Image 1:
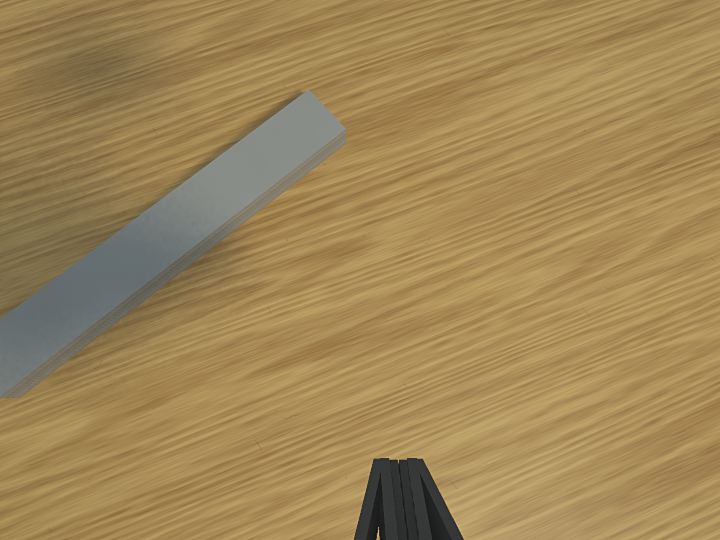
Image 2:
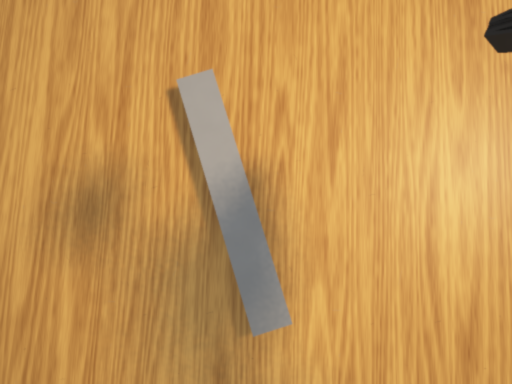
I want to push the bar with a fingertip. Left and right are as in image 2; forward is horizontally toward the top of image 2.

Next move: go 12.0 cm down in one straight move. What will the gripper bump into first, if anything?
Nothing
